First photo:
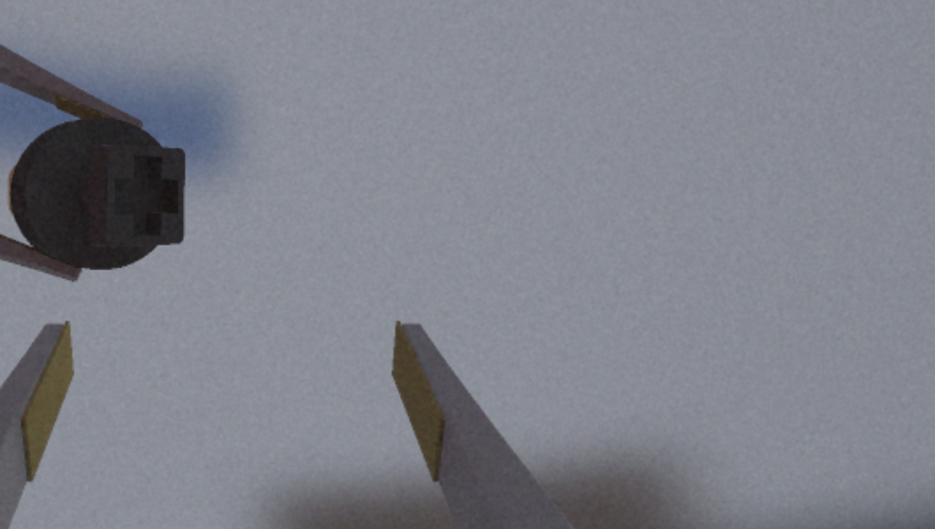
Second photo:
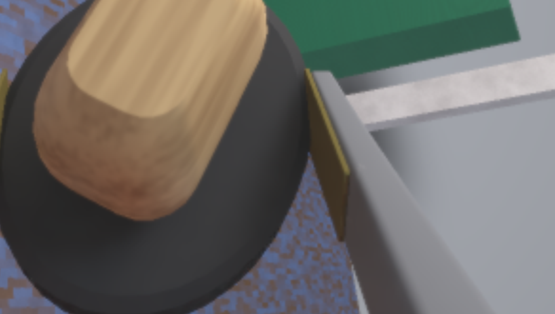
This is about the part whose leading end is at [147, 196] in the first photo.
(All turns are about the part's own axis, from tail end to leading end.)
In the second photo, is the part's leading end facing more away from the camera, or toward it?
Away
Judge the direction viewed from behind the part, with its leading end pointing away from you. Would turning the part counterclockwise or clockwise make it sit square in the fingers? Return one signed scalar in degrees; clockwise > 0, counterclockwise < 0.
-27
